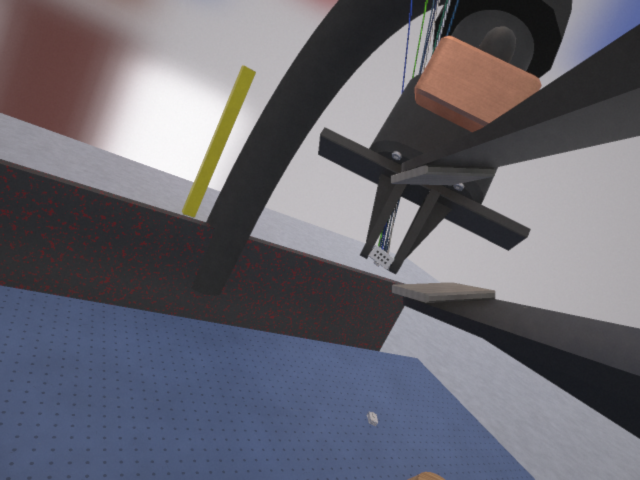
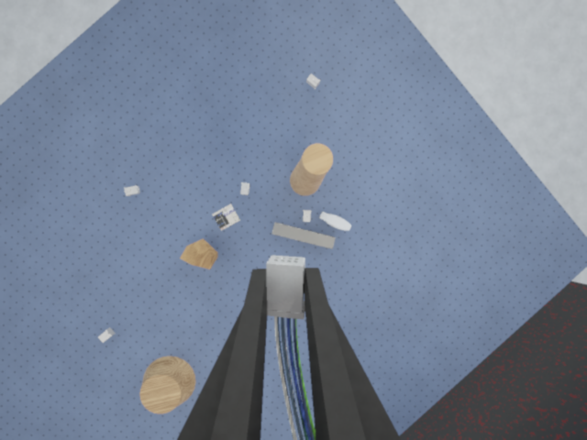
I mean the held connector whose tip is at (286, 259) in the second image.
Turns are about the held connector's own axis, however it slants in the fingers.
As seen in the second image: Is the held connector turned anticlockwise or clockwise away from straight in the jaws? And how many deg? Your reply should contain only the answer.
9.5° clockwise
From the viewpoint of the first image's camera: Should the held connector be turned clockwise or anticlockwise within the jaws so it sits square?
anticlockwise
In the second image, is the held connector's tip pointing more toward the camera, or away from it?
toward
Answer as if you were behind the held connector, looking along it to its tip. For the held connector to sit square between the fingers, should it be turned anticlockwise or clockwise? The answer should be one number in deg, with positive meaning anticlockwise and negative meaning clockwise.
-9.5
